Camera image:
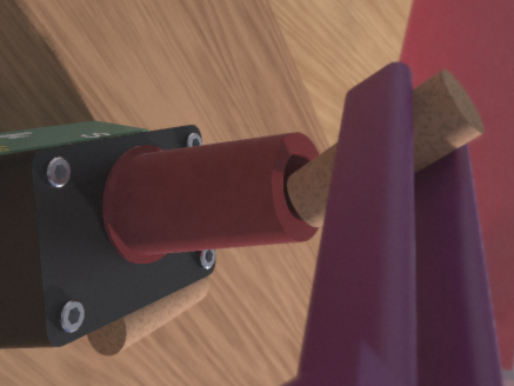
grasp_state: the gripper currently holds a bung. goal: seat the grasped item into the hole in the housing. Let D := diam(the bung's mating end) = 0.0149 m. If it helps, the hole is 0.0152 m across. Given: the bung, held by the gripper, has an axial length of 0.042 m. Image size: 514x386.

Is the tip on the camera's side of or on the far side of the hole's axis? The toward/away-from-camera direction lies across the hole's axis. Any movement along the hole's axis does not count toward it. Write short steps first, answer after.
Tip at [305, 200], hole at [300, 185]
Gap along the axis ≈ 2.7 mm
Pushed straight in, it lands at [295, 201]
Its miss has a component of 6.7 px towards the camera
Scale that way ≈ 2.26 px/mm
Offset = 6.7 / 2.26 = 3.0 mm
Answer: Camera's side
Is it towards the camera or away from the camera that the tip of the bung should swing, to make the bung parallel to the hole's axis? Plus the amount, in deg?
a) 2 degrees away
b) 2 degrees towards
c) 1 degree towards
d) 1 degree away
a
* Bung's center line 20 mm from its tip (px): [378, 154]
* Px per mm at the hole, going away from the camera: 2.2
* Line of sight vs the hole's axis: 60 degrees
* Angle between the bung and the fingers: 90 degrees
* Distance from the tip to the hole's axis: 4.4 mm
